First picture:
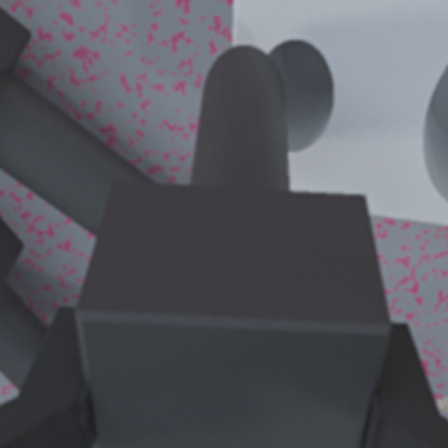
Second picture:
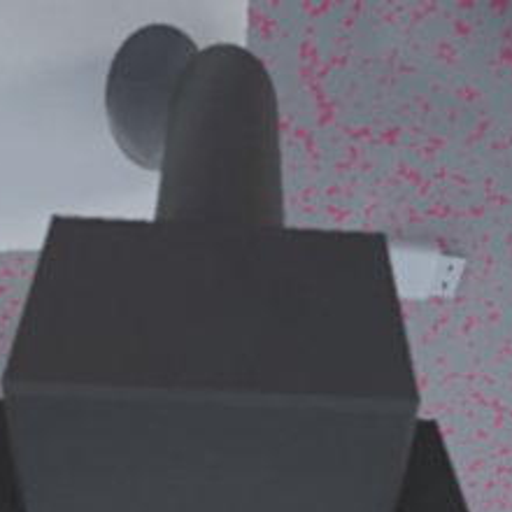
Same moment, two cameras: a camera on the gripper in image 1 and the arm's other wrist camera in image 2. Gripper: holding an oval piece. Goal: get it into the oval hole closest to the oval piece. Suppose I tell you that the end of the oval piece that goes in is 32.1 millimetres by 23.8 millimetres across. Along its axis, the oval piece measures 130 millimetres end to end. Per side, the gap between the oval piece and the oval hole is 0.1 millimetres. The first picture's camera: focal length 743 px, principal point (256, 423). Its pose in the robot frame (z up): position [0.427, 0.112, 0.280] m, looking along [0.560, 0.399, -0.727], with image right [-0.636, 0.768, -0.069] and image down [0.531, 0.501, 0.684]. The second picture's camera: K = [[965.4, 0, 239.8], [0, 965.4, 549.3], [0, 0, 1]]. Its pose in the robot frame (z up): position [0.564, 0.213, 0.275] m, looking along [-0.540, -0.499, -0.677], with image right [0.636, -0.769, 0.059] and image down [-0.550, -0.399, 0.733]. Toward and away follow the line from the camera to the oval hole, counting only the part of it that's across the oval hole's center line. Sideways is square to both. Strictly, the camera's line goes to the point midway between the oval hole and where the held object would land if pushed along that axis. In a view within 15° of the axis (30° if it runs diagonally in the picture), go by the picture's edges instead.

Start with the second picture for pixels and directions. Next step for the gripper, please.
Swing the oval piece's rear end 9° to the right and 5° further from the camera, pivoting on its tip. Shift the oval piece 12.0 mm to the left and 4.6 mm nearer to the camera. Then guide it straight in.
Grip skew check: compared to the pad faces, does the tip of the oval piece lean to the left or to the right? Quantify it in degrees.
0°
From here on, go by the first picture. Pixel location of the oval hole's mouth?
(293, 98)
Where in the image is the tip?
(243, 104)
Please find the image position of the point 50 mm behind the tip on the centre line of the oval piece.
(240, 189)
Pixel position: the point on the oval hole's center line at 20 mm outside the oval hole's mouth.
(282, 124)
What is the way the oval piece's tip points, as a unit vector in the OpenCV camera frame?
[0.00, -0.71, 0.70]
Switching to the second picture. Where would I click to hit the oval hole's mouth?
(159, 101)
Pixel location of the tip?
(223, 121)
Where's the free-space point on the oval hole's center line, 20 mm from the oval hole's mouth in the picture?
(170, 141)
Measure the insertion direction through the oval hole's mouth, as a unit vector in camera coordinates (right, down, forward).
[-0.17, -0.73, 0.66]
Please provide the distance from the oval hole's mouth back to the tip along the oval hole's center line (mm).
10.2 mm
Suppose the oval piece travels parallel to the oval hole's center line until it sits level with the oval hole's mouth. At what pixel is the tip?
(216, 102)
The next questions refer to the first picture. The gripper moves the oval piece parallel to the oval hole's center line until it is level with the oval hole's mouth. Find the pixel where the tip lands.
(250, 91)
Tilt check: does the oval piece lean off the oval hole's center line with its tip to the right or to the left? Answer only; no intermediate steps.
left
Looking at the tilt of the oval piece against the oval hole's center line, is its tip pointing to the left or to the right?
left
